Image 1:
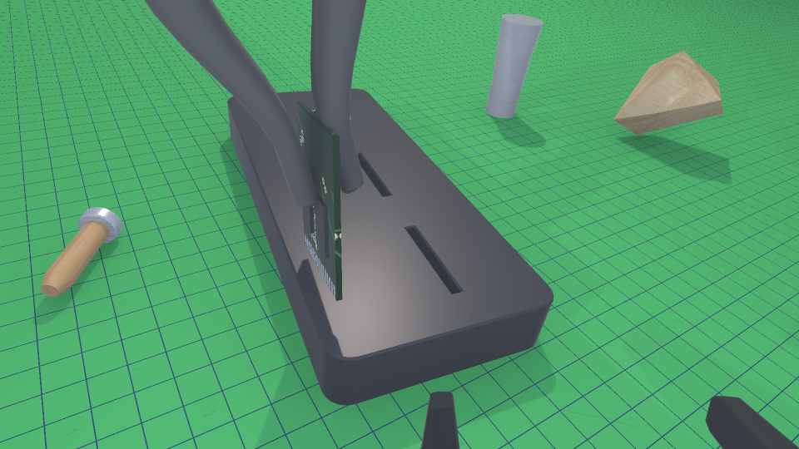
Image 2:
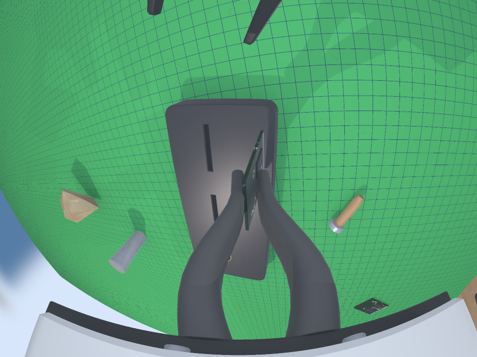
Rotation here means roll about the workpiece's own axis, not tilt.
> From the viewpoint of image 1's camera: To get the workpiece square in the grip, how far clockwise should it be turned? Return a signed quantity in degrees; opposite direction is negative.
4

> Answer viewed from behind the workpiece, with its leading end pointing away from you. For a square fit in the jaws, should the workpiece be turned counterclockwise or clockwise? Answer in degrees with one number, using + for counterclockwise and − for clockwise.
-4
